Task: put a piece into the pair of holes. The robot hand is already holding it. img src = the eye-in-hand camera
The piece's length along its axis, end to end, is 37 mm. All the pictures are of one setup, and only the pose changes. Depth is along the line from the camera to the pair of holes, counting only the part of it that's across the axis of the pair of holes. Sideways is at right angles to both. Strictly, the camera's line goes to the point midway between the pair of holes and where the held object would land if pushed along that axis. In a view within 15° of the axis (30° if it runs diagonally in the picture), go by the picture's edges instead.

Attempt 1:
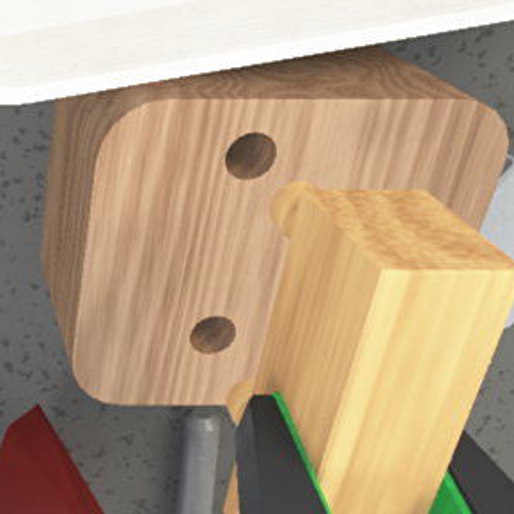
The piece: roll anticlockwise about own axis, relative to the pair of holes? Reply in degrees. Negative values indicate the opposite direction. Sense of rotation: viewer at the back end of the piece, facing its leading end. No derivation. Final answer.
0

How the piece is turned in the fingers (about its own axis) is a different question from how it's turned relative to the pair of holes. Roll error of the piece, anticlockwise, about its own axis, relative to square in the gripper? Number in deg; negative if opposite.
0

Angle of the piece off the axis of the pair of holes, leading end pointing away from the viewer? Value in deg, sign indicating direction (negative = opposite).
0

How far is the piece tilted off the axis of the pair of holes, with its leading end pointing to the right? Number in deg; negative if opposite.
0
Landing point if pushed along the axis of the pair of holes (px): (230, 250)

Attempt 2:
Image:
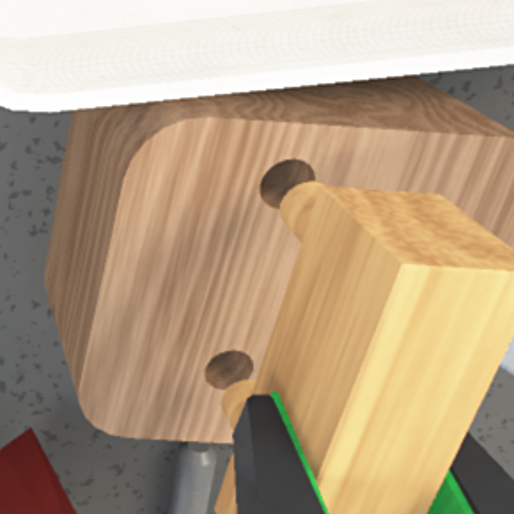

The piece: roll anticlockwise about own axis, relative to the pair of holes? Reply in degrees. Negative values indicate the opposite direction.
0

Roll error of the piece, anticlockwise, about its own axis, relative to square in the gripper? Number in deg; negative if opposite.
-4

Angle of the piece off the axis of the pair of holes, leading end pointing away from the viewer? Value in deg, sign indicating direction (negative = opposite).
1
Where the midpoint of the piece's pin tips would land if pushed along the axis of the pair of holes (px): (254, 282)

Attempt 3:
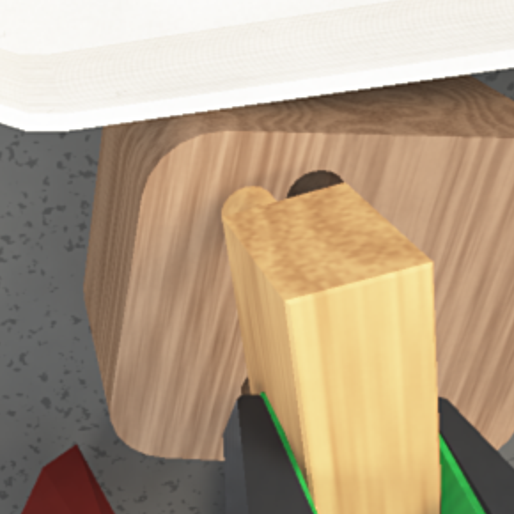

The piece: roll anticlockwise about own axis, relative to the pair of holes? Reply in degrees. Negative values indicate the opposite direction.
18

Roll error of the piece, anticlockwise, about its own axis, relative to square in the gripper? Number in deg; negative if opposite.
18

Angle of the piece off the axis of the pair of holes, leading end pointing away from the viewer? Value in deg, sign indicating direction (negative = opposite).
-3

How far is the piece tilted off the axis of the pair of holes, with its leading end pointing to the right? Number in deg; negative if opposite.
-3
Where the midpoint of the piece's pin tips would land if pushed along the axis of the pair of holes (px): (257, 298)
